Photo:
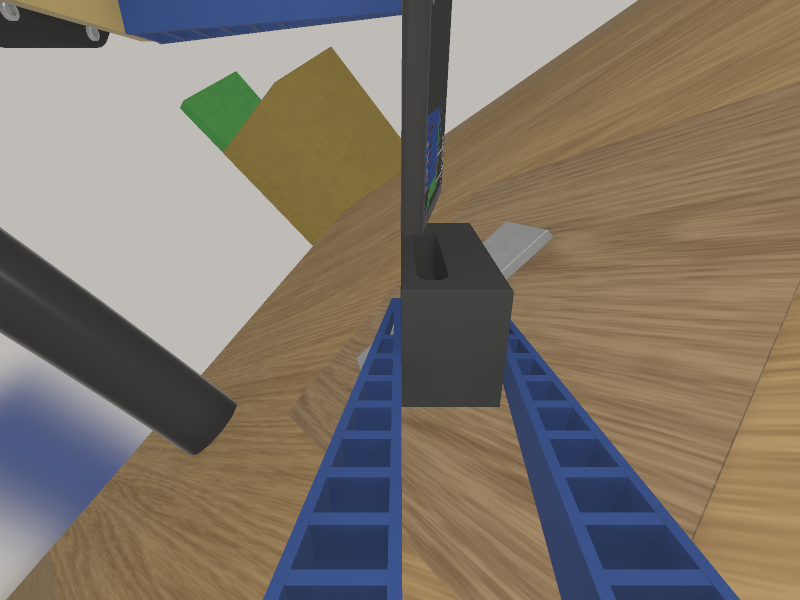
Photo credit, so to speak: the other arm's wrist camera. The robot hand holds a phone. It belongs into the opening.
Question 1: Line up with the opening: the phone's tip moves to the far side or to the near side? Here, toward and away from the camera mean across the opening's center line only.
near side

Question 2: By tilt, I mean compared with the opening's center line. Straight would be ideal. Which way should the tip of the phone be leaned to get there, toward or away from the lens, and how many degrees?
Toward the lens, 6°

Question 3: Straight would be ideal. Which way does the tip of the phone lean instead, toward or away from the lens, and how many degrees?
Away from the lens, 6°

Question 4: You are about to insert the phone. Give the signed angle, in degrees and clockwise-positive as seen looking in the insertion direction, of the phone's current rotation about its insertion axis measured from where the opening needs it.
+12°

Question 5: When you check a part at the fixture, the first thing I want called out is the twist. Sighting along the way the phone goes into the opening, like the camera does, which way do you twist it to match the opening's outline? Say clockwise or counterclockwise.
counterclockwise
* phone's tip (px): (423, 210)
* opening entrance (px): (427, 251)
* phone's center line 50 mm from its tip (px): (428, 63)
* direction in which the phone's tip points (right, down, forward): [-0.01, 0.86, 0.51]
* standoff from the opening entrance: 14 mm
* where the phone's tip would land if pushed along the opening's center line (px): (422, 243)
